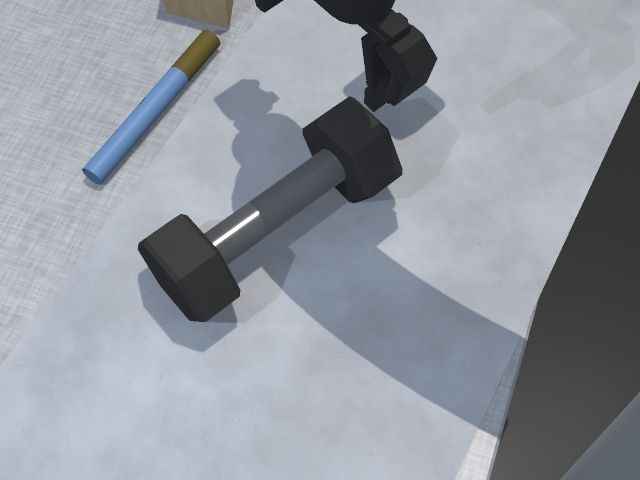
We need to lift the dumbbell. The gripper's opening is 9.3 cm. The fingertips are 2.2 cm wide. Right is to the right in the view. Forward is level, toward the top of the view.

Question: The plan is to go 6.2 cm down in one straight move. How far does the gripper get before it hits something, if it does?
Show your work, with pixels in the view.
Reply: Path of the gripper's tip: [326, 47] to [327, 108]
Height above the table: 8.9 cm to 2.7 cm
After 2.9 cm, a finger hits the dumbbell at [377, 122].
Answer: About 2.9 cm
